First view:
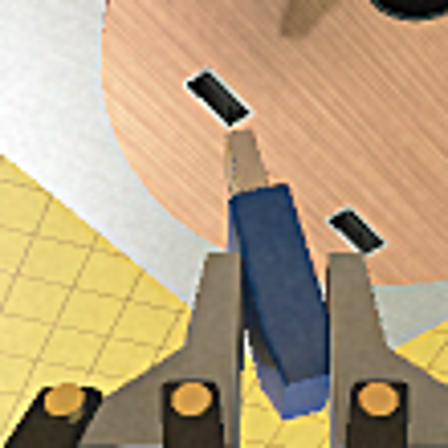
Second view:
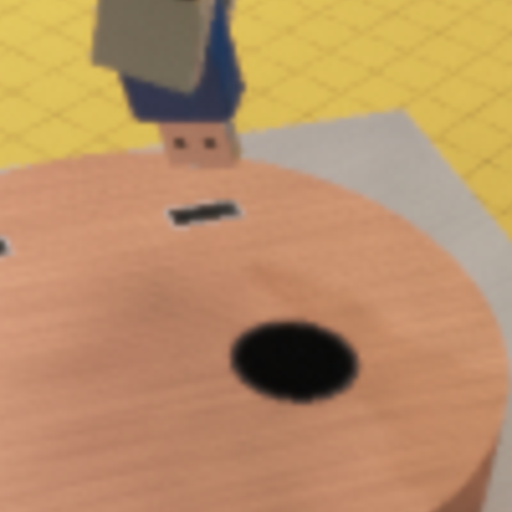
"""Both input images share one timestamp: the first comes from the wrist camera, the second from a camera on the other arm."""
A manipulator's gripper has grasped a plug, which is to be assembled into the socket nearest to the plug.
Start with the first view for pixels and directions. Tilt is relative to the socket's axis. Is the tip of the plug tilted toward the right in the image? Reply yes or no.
no
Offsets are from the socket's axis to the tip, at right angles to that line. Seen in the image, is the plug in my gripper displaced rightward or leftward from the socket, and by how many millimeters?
Rightward, 2.8 mm
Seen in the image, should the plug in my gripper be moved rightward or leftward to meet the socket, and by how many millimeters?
Leftward, 2.8 mm
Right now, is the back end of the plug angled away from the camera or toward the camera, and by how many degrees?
Away from the camera, 14 degrees
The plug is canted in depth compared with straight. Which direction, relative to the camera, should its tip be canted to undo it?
Away from the camera
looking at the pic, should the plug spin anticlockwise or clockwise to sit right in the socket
anticlockwise
